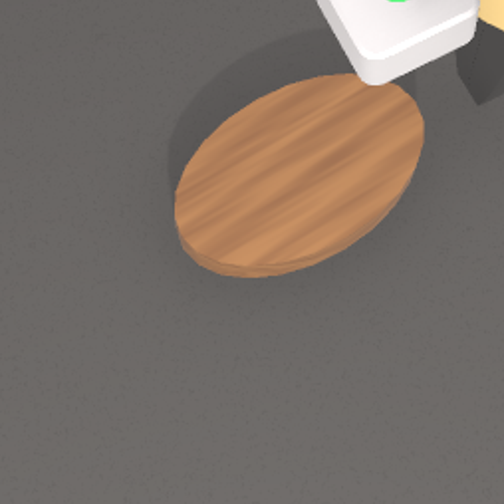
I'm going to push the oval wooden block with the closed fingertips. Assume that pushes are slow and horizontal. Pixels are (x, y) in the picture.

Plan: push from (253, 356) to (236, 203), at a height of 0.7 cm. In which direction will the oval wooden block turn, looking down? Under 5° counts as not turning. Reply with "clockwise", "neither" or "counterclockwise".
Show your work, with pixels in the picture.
In the picture, it goes mostly up.
The center of mass is at (299, 174).
The push's line passes left of the center of mass.
Pushing up, left of the center of mass, turns it clockwise.
Answer: clockwise
